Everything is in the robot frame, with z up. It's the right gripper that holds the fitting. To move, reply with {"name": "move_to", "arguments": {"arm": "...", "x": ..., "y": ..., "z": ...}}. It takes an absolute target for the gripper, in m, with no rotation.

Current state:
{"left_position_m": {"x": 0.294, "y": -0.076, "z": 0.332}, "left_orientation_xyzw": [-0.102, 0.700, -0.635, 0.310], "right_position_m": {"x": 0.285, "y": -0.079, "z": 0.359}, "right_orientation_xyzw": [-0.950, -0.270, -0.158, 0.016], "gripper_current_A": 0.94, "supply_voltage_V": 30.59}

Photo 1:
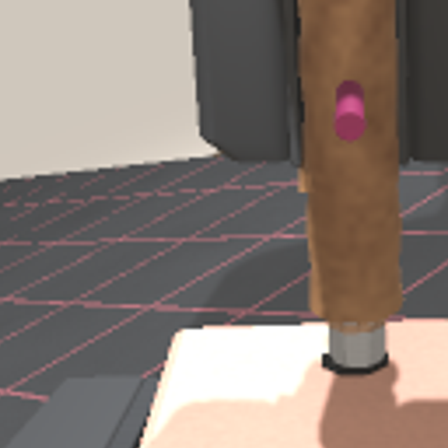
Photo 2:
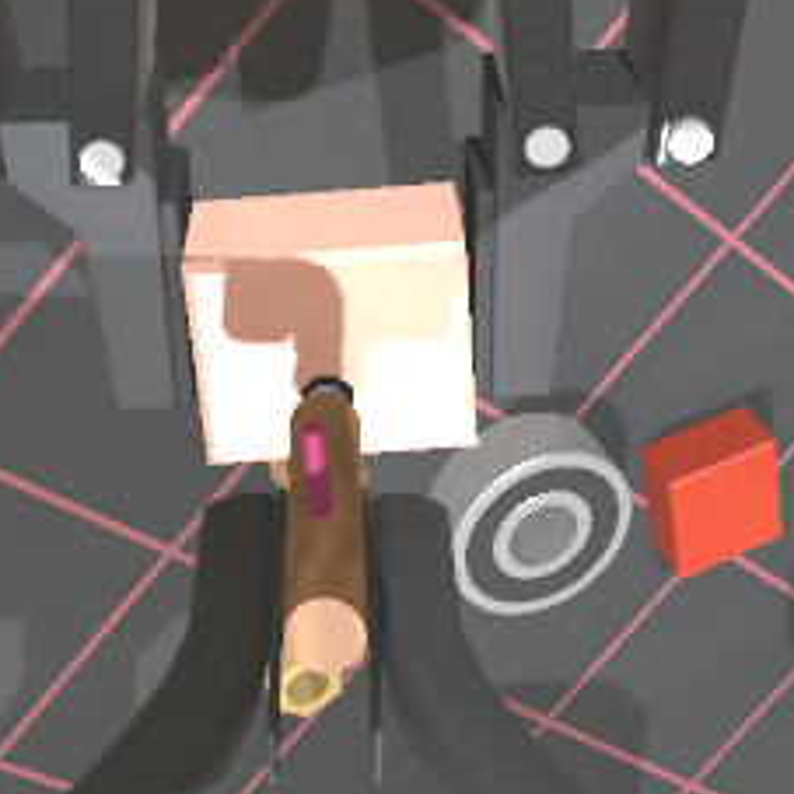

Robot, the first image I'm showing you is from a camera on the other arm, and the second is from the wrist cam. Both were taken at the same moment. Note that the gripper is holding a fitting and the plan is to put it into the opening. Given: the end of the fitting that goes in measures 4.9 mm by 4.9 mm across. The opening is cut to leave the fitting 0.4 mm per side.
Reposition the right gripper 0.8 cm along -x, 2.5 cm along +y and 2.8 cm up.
{"name": "move_to", "arguments": {"arm": "right", "x": 0.277, "y": -0.054, "z": 0.387}}
